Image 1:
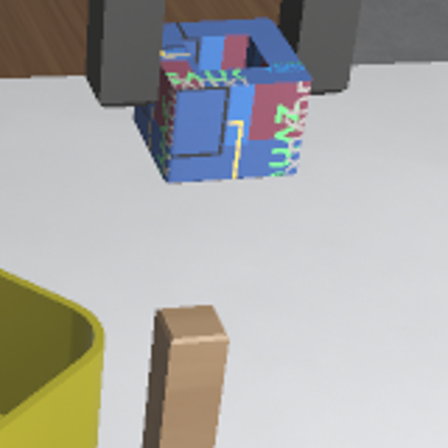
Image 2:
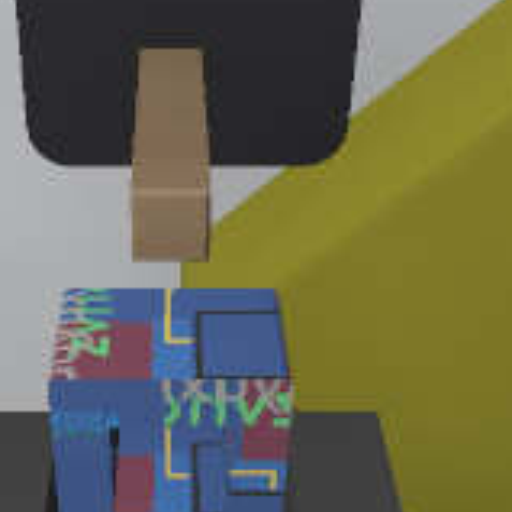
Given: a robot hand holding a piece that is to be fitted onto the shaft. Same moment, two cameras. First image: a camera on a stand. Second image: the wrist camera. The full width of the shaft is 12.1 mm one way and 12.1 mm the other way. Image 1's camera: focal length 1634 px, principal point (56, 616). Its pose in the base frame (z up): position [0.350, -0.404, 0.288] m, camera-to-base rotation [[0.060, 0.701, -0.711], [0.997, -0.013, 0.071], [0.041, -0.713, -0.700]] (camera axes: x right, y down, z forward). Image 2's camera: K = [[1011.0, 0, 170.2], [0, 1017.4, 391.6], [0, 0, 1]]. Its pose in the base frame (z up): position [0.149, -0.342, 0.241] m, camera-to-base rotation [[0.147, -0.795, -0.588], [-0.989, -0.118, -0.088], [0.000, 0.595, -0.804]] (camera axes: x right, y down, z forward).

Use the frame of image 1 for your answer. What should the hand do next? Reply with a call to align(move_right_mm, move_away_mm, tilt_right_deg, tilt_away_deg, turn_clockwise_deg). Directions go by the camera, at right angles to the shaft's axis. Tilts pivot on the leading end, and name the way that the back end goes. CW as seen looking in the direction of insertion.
align(0.0, 0.1, 0, 0, 0)
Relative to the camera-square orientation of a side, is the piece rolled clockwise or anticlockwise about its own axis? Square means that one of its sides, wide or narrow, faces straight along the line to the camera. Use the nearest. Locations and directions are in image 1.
anticlockwise
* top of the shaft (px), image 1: (192, 321)
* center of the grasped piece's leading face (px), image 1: (213, 146)
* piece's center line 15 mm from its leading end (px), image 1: (222, 68)
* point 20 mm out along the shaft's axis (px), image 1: (202, 233)
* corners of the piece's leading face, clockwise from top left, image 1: (131, 117), (258, 109), (298, 175), (165, 184)
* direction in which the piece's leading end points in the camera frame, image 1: [-0.04, 0.71, 0.70]
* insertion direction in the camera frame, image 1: [-0.04, 0.71, 0.70]
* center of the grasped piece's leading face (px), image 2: (171, 375)
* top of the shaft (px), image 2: (170, 228)
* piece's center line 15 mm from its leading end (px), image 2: (170, 455)
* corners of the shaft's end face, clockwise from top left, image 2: (135, 196), (206, 196), (204, 259), (137, 259)
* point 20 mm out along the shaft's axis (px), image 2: (170, 297)
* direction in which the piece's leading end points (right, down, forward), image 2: [0.00, -0.60, 0.80]
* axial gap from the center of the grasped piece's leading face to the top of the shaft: 38.5 mm
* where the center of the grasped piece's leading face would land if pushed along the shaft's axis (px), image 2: (170, 227)
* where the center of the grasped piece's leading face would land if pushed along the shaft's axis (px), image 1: (192, 321)
